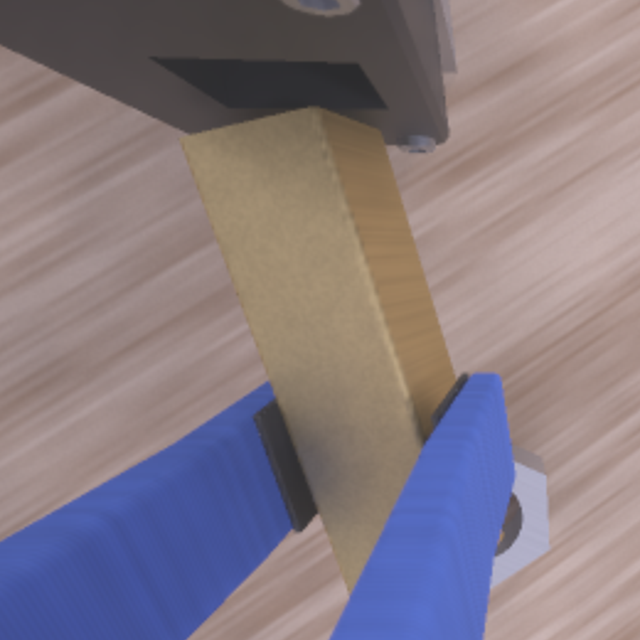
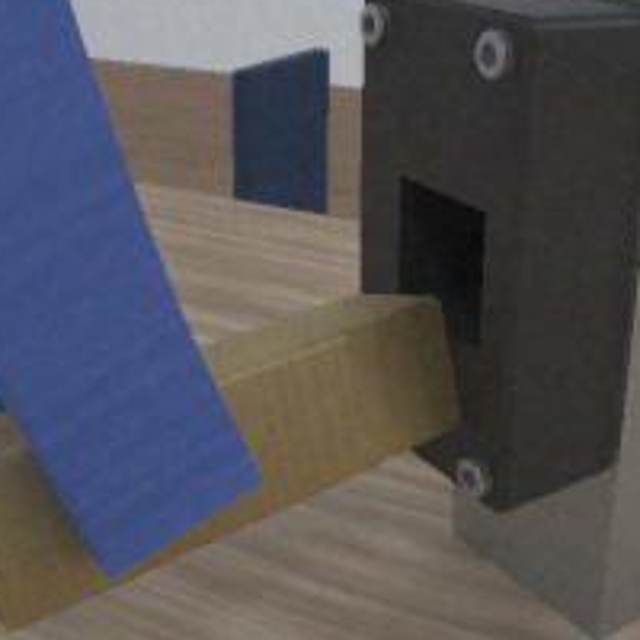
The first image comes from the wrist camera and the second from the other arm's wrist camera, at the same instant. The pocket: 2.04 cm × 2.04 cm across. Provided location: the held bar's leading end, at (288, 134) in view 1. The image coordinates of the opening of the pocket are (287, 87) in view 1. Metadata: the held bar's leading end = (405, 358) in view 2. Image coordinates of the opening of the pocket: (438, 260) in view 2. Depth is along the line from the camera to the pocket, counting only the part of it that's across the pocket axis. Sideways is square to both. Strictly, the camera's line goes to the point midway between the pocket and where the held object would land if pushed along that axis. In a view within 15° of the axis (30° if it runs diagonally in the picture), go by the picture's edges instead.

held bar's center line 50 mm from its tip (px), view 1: (394, 447)
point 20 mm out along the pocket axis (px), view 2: (318, 288)
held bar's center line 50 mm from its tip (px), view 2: (119, 472)
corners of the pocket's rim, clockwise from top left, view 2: (400, 175), (486, 212), (479, 350), (398, 302)
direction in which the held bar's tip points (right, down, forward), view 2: [0.64, -0.23, 0.74]
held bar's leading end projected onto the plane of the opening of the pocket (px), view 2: (416, 355)
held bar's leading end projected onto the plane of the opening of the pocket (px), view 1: (286, 120)
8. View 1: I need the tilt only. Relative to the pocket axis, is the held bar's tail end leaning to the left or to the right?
right
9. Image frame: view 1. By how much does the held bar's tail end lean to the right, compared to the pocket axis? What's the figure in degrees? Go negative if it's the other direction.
9.0
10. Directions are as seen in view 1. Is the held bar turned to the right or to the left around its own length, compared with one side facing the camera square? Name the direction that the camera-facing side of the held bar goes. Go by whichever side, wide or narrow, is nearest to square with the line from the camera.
left
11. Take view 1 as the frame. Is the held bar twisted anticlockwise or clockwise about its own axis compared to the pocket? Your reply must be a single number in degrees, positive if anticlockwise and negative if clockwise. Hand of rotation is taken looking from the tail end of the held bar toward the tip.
15.8
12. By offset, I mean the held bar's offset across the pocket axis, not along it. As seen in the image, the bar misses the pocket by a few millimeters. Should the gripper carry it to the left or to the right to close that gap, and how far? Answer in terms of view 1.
To the right, 0.7 mm
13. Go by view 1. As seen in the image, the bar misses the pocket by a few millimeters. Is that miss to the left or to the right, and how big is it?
To the left, 0.7 mm
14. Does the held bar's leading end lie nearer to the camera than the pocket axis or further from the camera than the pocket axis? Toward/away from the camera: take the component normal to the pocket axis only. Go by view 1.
further
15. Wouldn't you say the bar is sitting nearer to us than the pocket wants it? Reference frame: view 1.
No
